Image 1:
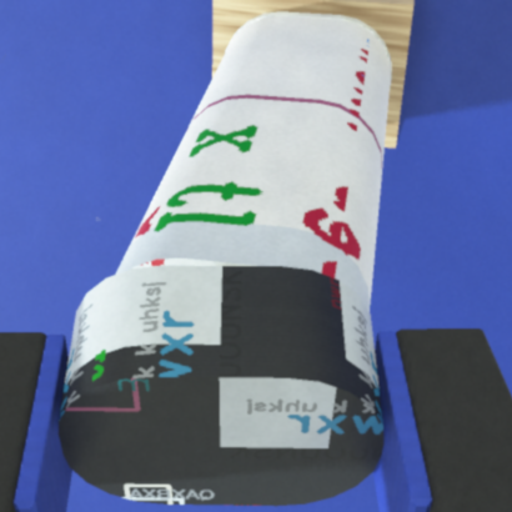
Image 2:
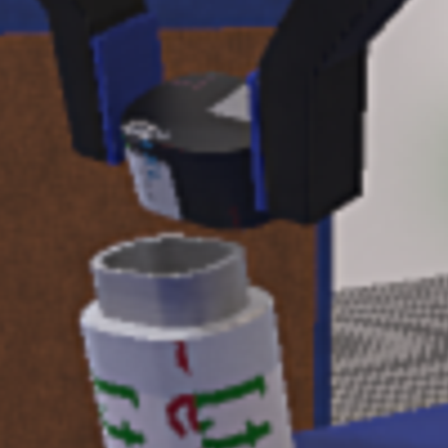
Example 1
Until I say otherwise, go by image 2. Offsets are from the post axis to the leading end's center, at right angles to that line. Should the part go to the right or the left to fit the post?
It should go to the left.

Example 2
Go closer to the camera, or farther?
Closer.

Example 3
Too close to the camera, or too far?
Too far.

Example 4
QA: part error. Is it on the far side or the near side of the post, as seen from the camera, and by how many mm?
Far side, 8.5 mm

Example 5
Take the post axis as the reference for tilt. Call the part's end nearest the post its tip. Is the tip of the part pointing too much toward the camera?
No

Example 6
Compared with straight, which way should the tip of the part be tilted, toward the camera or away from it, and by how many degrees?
Toward the camera, 15°

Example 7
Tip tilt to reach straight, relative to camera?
15° toward the camera.

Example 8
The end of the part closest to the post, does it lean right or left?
It leans right.

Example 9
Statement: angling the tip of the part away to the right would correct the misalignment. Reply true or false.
false

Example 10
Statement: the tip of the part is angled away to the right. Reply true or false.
true
